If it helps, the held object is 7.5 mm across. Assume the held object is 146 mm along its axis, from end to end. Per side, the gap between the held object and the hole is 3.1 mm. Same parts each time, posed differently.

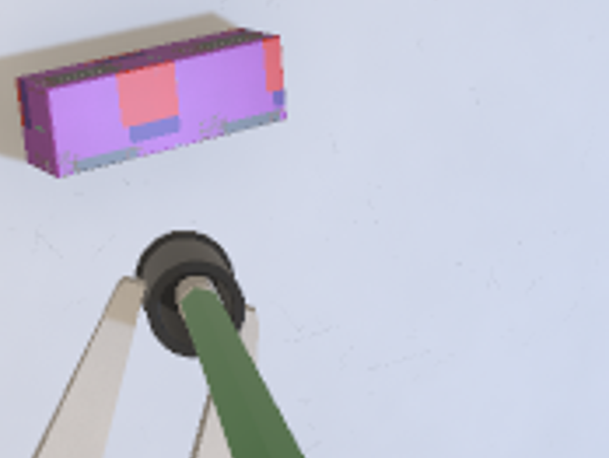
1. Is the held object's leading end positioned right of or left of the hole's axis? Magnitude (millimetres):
Left, 0.2 mm

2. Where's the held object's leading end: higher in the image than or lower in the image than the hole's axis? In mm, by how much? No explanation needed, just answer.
Higher, 3.0 mm

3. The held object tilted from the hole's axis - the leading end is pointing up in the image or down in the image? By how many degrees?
0 deg
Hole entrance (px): [196, 309]
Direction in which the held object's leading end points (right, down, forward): [0.00, -0.07, 1.00]

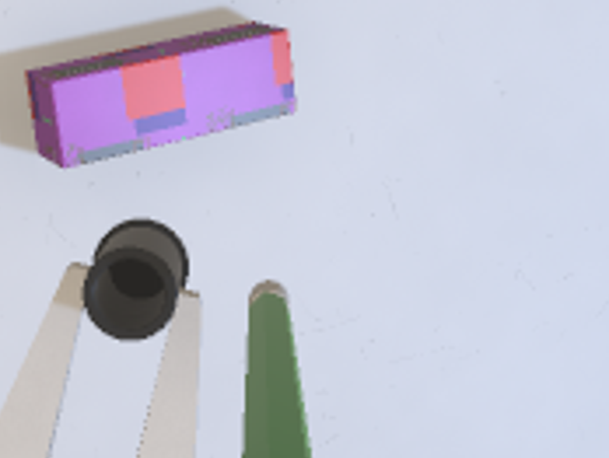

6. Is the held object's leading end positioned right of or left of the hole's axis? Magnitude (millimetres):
Right, 26.4 mm

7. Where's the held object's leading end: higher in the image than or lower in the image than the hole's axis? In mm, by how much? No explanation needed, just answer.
Higher, 0.6 mm

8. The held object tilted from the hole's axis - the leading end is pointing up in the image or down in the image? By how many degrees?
Down, 1 deg
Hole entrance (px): [129, 294]
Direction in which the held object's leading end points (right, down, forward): [0.11, -0.07, 0.99]

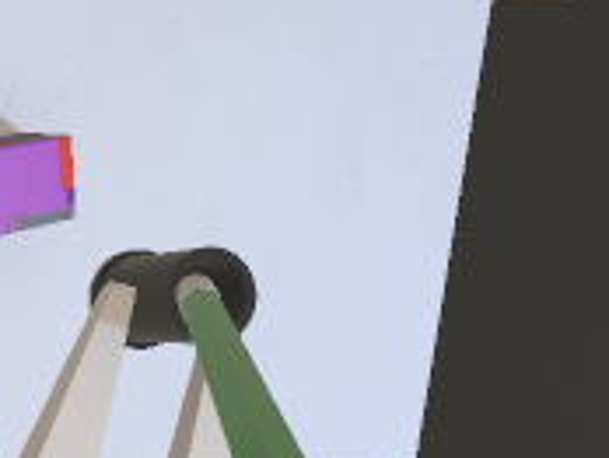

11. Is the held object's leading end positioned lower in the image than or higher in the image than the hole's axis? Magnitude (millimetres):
Higher, 0.5 mm

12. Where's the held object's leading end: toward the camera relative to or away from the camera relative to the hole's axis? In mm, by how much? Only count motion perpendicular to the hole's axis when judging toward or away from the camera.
Toward, 5.1 mm

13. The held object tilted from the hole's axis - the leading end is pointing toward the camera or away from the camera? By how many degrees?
Away, 21 deg
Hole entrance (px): [213, 295]
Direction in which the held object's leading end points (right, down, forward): [0.00, -0.08, 1.00]

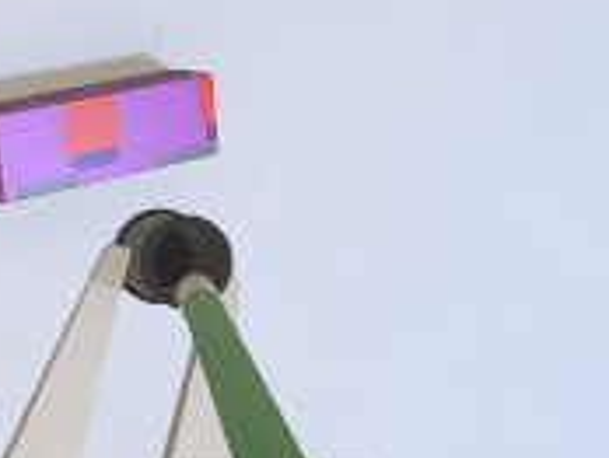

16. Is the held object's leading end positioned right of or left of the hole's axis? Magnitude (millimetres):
Left, 0.2 mm

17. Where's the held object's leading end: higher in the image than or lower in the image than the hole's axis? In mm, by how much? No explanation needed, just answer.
Lower, 5.4 mm

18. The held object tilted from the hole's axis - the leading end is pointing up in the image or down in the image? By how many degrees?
Up, 5 deg
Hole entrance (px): [187, 262]
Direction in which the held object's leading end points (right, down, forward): [0.00, -0.08, 1.00]
